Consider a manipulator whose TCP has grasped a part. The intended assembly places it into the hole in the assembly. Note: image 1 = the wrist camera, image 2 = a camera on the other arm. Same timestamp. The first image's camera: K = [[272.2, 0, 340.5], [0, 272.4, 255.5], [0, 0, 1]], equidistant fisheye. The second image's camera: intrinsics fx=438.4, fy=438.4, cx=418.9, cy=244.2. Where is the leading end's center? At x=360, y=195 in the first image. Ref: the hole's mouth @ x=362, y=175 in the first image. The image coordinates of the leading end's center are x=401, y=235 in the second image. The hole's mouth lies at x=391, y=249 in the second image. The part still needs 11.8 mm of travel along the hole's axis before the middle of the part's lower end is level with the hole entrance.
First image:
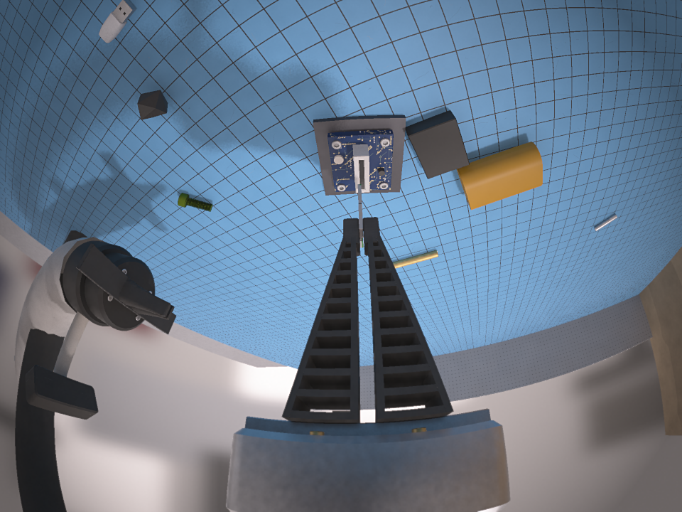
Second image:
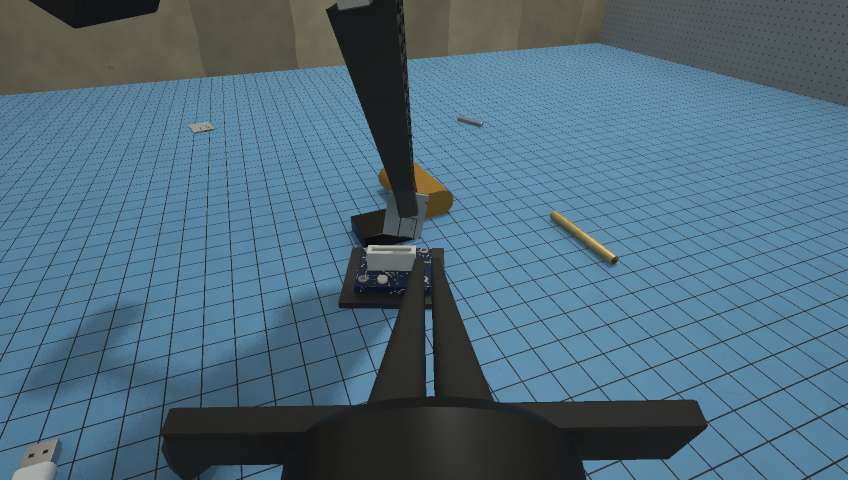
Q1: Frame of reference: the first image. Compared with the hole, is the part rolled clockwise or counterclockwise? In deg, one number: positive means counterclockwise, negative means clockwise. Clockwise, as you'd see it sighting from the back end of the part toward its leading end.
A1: 0
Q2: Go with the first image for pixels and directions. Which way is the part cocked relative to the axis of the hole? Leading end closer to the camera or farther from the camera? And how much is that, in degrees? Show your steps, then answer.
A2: If it were straight, the part would be seen about 43° from end-on
It's seen about 53° from end-on
Its back end leans 53 - 43 = 10° farther from the camera, so its leading end points closer to the camera
Answer: 10 deg closer
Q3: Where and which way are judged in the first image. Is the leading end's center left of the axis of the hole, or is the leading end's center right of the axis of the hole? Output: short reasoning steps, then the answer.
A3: Leading end at x=360, y=195, hole at x=362, y=175
Gap along the axis ≈ 11.8 mm
Pushed straight in, it lands at x=359, y=183
Its miss has a component of 3.2 px left
Scale that way ≈ 1.49 px/mm
Offset = 3.2 / 1.49 = 2.1 mm
Answer: left
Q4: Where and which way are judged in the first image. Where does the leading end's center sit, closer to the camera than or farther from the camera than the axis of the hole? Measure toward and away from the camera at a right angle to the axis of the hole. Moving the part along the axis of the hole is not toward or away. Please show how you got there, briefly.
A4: The first image: leading end at x=360, y=195, hole at x=362, y=175
The second image: leading end at x=401, y=235, hole at x=391, y=249
Let g be the gap along the axis, d the offset away from the first image's camera, and s the offset to the right in the first image
s ≈ -2.2 mm
In the first image it looks 12.9 mm out along the axis: 0.63 g + 0.77 d + 0.01 s = 12.9
In the second image it looks 8.1 mm out along the axis: 0.82 g - 0.05 d + 0.57 s = 8.1
Solving: g = 11.8 mm, d = 7.1 mm
Answer: farther
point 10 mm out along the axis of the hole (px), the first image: x=362, y=185
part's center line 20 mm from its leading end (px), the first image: x=361, y=221
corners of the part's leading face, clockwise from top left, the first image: x=357, y=184, x=361, y=183, x=362, y=205, x=359, y=205
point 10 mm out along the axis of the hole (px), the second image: x=390, y=236
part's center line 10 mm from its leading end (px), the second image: x=403, y=222
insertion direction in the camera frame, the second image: [0.00, 0.82, 0.57]
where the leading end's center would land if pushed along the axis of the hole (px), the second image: x=402, y=251
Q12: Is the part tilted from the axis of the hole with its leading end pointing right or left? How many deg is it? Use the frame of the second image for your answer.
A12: 10 deg left
